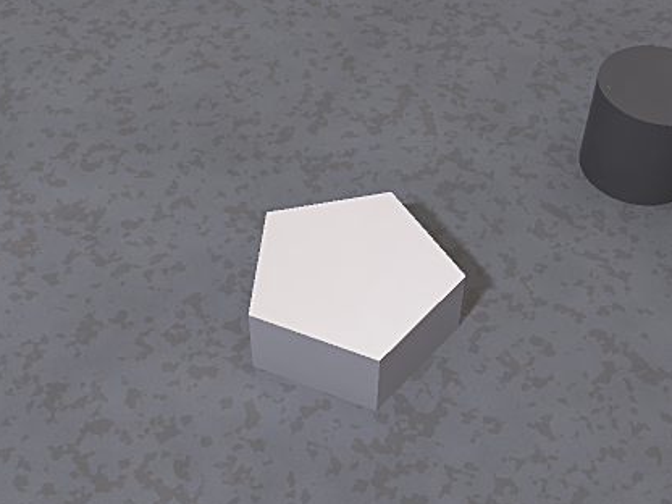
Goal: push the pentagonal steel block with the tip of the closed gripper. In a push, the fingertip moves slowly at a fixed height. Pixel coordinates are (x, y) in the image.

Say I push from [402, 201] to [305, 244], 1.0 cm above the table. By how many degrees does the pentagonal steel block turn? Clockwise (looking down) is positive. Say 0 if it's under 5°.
-27
